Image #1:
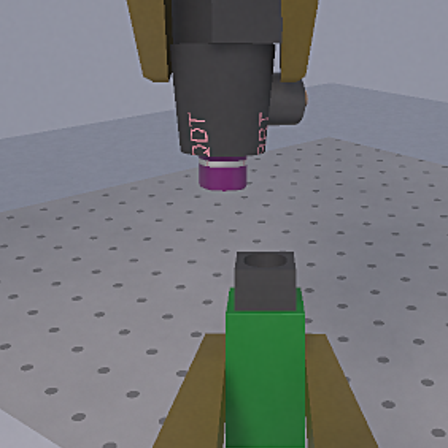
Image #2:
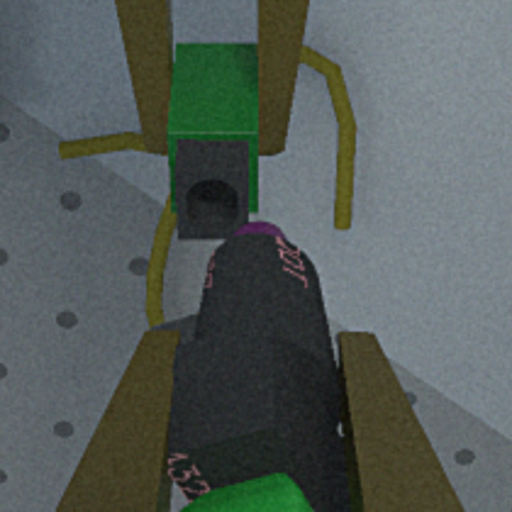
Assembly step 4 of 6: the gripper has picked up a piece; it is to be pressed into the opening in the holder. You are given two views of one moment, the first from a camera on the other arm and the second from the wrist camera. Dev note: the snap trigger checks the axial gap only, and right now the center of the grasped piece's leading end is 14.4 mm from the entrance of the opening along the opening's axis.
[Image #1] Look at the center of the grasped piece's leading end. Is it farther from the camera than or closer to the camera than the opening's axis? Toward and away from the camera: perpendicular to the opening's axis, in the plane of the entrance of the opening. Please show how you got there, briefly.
Image #1: tip at (222, 186), opening at (265, 260)
Image #2: tip at (263, 247), opening at (212, 206)
Let g be the gap along the axis, d the offset away from image #1's camera, and s the offset to the right in image #1
s ≈ -7.6 mm
In image #1 it looks 12.6 mm out along the axis: 0.97 g + 0.25 d + 0.01 s = 12.6
In image #2 it looks 5.1 mm out along the axis: 0.67 g + 0.74 d + 0.06 s = 5.1
Solving: g = 14.5 mm, d = -5.6 mm
Final answer: closer
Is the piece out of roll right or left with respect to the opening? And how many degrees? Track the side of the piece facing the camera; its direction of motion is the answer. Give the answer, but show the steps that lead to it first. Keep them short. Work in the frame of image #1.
Across its tip, its midline runs from (203, 188) to (241, 185)
Matched to the opening, that would run from (202, 186) to (243, 186)
So it's rolled about 23° right
Final answer: right, 23°
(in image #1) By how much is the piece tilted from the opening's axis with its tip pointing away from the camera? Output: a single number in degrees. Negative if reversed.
0
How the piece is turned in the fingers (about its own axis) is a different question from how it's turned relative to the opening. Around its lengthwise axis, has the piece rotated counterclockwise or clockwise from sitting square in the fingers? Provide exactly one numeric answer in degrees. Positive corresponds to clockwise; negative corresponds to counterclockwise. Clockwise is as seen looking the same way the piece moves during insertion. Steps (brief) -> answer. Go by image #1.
Across its tip, its midline runs from (203, 188) to (241, 185)
Square in the fingers, that would run from (202, 186) to (243, 186)
So it's rolled about 23° counterclockwise
Final answer: -23
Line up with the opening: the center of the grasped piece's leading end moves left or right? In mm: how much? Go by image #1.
right, 7.6 mm
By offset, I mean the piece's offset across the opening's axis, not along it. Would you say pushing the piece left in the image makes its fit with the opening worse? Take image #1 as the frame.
Yes
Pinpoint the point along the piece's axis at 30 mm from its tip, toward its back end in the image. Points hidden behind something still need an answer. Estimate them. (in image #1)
(222, 15)
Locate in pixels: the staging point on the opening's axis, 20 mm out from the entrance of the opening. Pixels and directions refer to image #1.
(265, 151)
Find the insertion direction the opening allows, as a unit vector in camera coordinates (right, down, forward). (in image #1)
[0.00, 1.00, 0.03]
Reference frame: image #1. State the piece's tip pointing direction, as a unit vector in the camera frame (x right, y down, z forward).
[0.00, 1.00, 0.03]
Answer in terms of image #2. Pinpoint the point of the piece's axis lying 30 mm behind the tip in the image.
(265, 435)
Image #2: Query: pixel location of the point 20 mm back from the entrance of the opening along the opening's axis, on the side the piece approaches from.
(207, 308)
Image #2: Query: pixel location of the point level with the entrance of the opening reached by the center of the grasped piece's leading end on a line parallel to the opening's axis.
(262, 176)
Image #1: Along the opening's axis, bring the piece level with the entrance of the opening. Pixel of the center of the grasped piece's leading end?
(222, 268)
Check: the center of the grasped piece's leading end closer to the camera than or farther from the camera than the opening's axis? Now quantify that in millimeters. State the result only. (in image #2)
closer, 6.0 mm
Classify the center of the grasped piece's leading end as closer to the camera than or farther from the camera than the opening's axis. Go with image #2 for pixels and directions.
closer
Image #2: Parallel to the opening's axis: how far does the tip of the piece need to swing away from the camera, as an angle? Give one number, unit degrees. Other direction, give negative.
0
